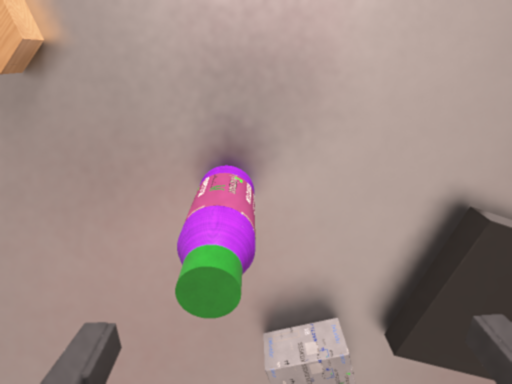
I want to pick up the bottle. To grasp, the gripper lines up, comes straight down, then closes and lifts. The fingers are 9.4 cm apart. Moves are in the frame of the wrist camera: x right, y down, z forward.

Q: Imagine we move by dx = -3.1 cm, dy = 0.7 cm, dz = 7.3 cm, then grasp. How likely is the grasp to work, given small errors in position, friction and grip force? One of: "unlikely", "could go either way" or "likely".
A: could go either way

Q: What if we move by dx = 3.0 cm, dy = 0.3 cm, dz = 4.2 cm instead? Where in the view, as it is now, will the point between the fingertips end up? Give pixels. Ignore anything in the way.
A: (355, 291)

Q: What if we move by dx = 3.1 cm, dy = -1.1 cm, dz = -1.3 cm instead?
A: (438, 306)

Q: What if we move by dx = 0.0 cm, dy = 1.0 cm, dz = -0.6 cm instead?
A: (296, 382)
